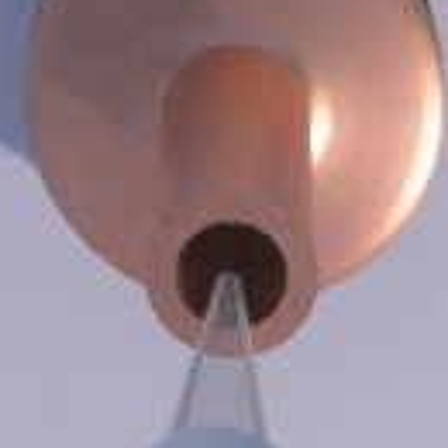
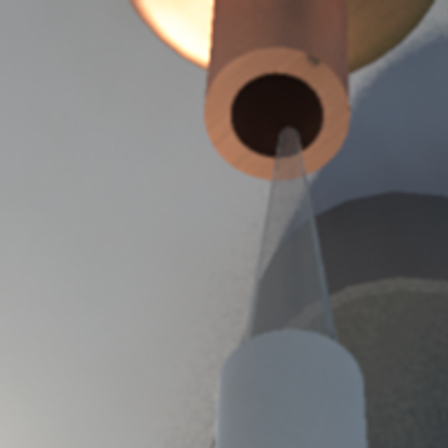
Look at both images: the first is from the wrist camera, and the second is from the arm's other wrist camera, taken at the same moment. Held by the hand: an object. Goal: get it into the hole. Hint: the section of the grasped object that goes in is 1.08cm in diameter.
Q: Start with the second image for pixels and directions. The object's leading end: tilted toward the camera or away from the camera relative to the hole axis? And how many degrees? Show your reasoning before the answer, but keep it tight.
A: If it were straight, the object would be seen about 31° from end-on
It's seen about 30° from end-on
Its tail end leans 31 - 30 = 1° toward the camera, so its leading end points away from the camera
=> 1° away
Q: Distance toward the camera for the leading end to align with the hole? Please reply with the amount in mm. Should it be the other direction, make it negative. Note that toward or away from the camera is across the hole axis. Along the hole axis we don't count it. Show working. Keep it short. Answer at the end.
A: The second image: leading end at (289, 136), hole at (277, 116)
The first image: leading end at (228, 282), hole at (231, 276)
Let g be the gap along the axis, d the offset away from the second image's camera, and s the offset to the right in the second image
s ≈ 1.5 mm
In the second image it looks 2.2 mm out along the axis: 0.5 g + 0.86 d - 0.01 s = 2.2
In the first image it looks -0.3 mm across the axis (right is positive): 0.99 d + 0.17 s = -0.3
Solving: g = 5.4 mm, d = -0.6 mm
=> -0.6
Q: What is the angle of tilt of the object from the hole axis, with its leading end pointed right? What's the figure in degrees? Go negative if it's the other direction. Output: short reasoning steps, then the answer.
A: Leading end at (289, 136)
50 mm back along its center line: (290, 404)
If it were straight, that would be at (285, 410)
The difference has a component of 4.7 px right
At about 10.19 px/mm, that's 4.7 / 10.19 = 0.5 mm
Its tail end leans asin(0.5 / 50) = 1° that way, so its leading end points left
=> -1
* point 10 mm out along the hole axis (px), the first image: (230, 316)
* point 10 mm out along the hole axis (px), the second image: (276, 161)
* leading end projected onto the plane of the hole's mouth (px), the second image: (289, 112)
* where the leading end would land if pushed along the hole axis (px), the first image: (229, 261)
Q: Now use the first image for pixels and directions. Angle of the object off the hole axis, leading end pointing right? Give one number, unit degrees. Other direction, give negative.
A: 1
